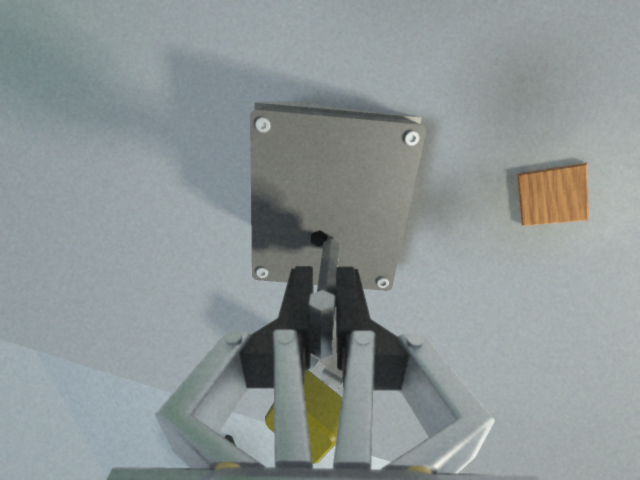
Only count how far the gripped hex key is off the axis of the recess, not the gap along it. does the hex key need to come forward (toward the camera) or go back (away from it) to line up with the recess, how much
forward, 2.1 mm
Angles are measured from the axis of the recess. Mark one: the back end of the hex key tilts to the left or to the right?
left
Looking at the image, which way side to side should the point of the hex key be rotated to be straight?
Left
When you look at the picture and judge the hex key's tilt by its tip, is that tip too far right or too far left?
The tip is too far right.
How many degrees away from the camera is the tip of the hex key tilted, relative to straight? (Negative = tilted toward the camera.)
-9°
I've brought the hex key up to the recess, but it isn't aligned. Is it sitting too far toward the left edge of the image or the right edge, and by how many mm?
The right edge, 5.9 mm
